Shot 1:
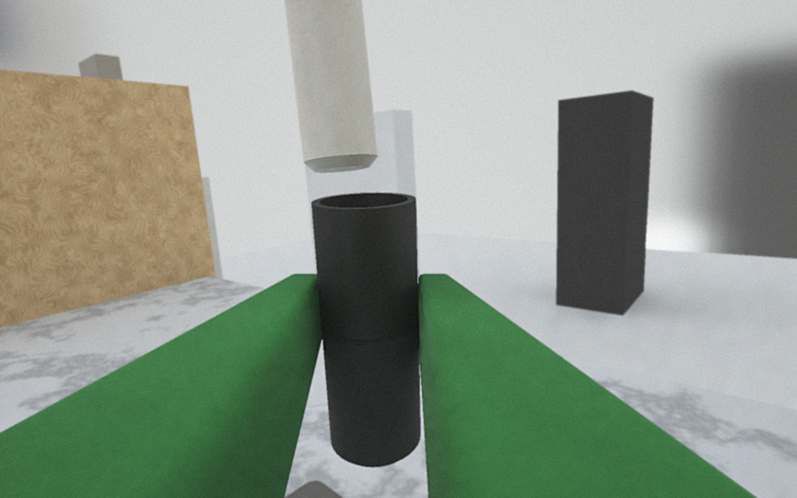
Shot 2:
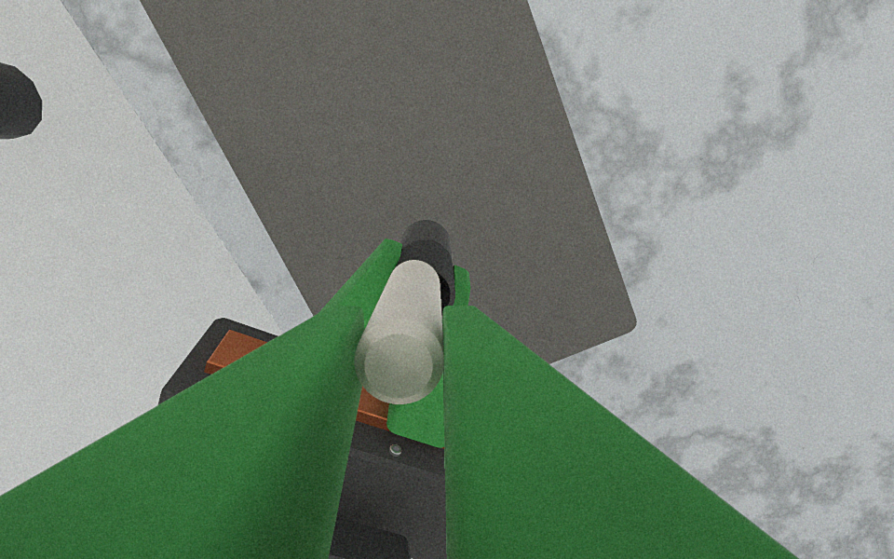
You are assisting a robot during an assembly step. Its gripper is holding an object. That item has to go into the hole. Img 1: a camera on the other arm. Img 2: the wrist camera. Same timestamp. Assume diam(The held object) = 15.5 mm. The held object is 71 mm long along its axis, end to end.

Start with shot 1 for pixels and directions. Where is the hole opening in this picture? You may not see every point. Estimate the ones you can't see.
(364, 199)
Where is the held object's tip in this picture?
(342, 169)
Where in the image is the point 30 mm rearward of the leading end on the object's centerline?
(325, 19)
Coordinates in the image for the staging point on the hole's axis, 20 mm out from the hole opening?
(358, 95)
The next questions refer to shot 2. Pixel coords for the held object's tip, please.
(414, 284)
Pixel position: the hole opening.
(422, 294)
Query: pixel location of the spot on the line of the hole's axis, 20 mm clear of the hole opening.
(421, 322)
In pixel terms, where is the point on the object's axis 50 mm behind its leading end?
(405, 331)
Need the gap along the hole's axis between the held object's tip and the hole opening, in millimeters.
5.8 mm
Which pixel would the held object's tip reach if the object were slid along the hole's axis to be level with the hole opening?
(415, 277)
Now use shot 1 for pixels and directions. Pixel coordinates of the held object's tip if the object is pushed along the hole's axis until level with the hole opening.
(344, 197)
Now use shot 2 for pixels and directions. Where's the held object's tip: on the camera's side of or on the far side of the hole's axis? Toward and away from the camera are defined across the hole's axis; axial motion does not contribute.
Camera's side
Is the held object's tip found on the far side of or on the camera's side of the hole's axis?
Camera's side
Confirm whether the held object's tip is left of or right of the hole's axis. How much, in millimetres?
Left, 2.9 mm
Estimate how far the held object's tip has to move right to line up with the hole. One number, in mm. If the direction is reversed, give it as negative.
2.9
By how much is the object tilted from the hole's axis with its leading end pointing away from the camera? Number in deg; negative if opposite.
10
